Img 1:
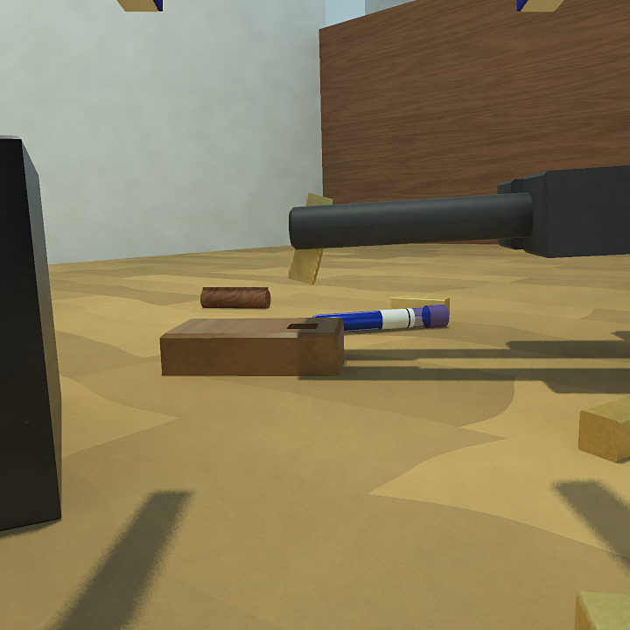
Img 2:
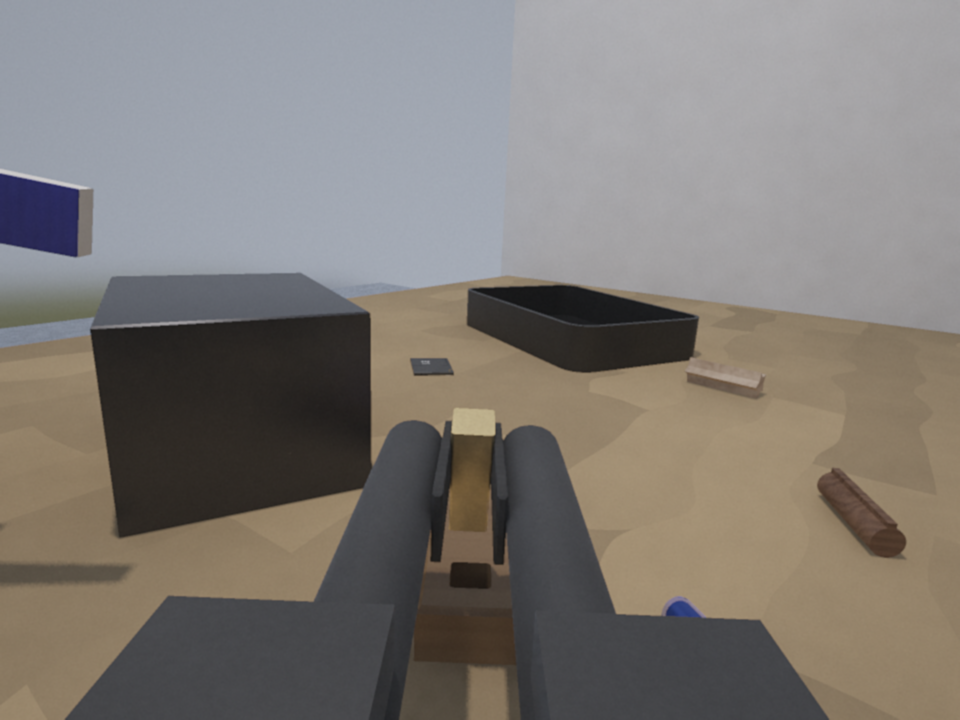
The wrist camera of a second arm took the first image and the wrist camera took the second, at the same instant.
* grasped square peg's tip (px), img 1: (301,280)
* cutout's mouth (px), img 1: (302,326)
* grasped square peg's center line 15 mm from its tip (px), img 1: (312,236)
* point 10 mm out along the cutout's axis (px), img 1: (302,297)
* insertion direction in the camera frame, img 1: [0.03, 0.99, 0.17]
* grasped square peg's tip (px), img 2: (468,516)
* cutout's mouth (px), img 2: (470,574)
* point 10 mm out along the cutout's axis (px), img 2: (472,538)
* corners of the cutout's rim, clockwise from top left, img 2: (451,561), (491,563), (491,589), (448,587)
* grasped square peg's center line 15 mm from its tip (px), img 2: (471,468)
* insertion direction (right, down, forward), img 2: [-0.04, 0.96, 0.27]
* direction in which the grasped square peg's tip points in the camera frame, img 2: [-0.05, 0.85, 0.52]
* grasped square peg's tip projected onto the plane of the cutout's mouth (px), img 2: (465,575)
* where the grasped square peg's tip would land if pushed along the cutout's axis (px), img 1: (302,326)
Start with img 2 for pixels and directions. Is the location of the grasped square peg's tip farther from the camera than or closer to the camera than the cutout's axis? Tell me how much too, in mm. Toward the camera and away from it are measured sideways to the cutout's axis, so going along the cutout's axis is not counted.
0.1 mm closer
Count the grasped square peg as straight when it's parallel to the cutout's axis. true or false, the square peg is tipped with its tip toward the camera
false
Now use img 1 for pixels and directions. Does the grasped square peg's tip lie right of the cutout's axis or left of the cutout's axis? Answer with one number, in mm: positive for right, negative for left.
0.0
